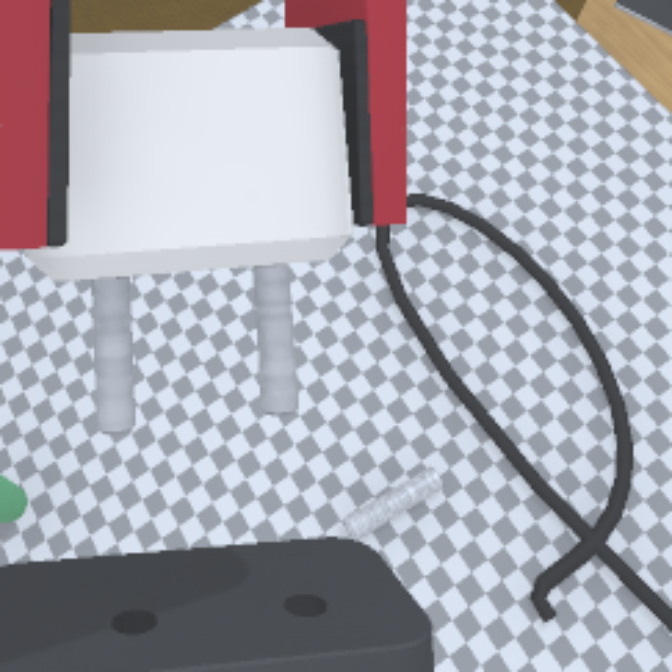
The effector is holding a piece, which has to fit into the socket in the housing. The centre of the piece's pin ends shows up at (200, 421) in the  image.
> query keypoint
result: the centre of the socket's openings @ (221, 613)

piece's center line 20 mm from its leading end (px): (190, 241)
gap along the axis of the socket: 19.6 mm
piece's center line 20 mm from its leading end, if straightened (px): (198, 241)
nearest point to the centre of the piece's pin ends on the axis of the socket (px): (219, 424)
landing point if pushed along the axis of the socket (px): (201, 607)
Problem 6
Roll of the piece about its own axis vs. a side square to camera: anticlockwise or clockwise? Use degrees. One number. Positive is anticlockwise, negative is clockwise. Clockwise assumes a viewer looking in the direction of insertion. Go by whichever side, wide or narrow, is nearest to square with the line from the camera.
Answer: 9
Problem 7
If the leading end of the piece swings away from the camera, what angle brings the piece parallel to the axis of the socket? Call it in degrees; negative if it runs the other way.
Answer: 1
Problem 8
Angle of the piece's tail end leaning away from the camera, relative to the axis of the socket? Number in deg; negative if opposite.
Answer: 1
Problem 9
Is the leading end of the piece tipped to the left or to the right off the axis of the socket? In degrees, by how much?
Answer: right, 3°
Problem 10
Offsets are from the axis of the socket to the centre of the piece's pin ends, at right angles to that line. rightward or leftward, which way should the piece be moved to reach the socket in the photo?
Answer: rightward
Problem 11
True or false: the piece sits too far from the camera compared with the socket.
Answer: True
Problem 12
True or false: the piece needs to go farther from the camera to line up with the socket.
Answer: False
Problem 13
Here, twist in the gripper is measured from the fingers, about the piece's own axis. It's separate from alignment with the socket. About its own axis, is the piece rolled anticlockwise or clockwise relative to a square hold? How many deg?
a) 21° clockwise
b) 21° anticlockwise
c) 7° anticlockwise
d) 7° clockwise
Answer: a
